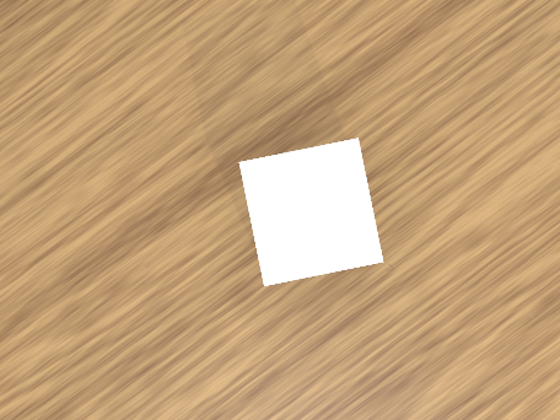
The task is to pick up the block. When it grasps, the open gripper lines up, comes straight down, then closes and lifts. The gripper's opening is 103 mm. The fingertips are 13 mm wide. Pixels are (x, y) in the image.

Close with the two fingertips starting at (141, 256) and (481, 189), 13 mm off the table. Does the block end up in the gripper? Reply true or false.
true
